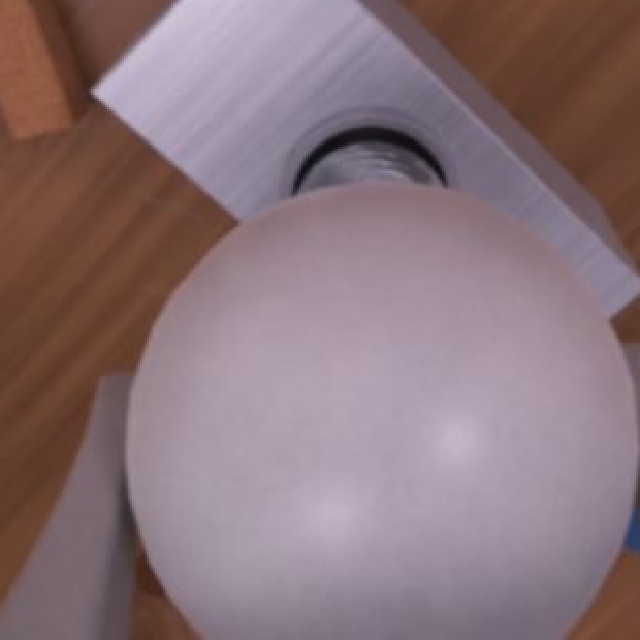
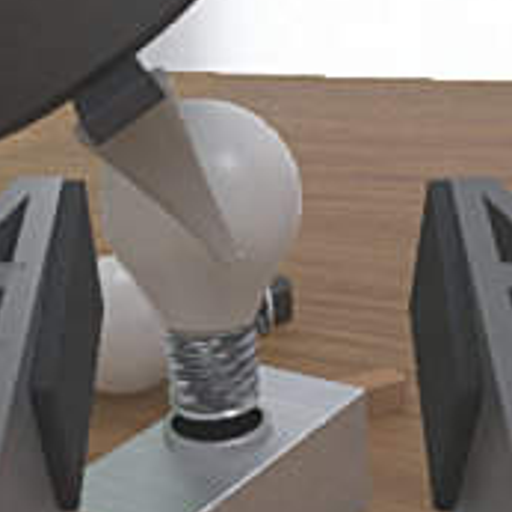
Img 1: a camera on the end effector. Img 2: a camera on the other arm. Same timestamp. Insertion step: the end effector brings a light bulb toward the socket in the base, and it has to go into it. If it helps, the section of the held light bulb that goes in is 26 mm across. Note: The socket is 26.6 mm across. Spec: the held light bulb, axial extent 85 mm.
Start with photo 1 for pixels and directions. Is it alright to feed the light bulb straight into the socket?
Yes. It's lined up and straight, so guide it straight in.
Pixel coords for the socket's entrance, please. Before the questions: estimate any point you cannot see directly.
(370, 200)
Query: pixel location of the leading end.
(371, 213)
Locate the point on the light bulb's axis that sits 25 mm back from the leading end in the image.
(375, 285)
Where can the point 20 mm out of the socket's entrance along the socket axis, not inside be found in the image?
(373, 253)
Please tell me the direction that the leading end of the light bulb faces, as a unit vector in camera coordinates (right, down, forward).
[-0.04, -0.34, 0.94]
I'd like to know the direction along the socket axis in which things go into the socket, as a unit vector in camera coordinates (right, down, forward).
[-0.04, -0.34, 0.94]
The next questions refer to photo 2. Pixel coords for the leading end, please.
(215, 401)
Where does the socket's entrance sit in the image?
(216, 419)
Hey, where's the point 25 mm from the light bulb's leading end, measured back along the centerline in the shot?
(209, 317)
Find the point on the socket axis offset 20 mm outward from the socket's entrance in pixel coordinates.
(211, 352)
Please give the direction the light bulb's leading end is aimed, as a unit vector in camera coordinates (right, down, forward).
[0.06, 0.97, 0.25]
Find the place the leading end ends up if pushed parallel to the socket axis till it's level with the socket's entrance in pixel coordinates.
(216, 419)
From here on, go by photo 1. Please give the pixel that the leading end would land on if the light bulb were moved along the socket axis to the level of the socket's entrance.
(370, 200)
